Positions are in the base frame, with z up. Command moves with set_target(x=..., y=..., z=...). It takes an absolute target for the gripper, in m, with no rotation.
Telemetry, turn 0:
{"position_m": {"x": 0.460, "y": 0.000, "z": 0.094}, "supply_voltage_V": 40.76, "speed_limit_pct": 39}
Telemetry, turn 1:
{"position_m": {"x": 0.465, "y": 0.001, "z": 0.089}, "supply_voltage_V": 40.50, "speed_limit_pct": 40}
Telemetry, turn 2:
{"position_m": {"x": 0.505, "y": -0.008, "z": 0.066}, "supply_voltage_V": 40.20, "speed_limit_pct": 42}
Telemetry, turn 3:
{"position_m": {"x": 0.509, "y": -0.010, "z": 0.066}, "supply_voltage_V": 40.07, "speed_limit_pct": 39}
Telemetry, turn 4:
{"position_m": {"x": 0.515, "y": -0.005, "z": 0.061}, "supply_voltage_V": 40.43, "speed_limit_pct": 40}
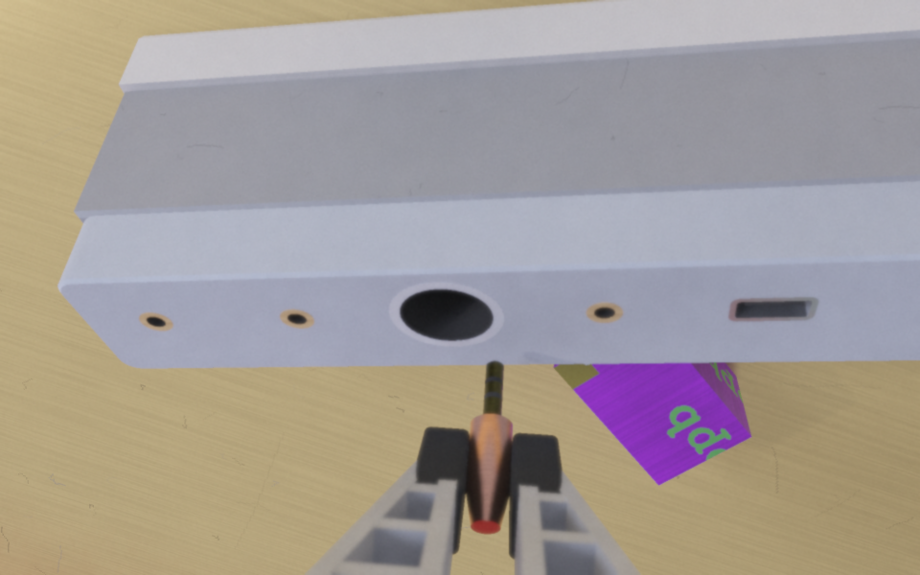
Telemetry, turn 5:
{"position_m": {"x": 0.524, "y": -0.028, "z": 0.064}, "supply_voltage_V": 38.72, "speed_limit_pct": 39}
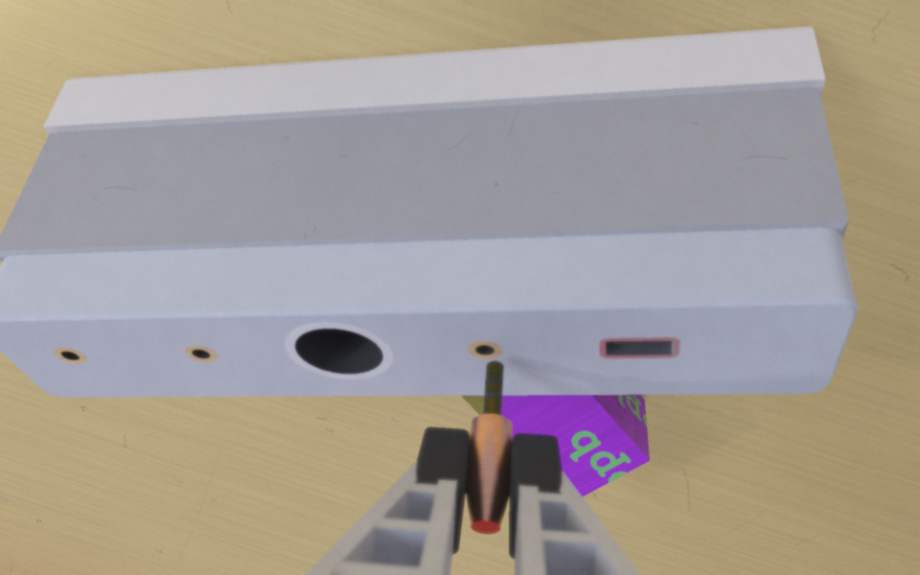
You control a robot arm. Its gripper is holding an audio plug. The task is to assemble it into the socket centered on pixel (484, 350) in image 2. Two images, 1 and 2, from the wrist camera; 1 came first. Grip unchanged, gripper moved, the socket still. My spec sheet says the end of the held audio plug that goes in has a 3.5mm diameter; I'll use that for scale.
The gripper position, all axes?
{"x": 0.524, "y": -0.028, "z": 0.064}
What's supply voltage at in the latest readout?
38.72 V
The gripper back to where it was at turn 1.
set_target(x=0.465, y=0.001, z=0.089)
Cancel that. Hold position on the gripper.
set_target(x=0.524, y=-0.028, z=0.064)
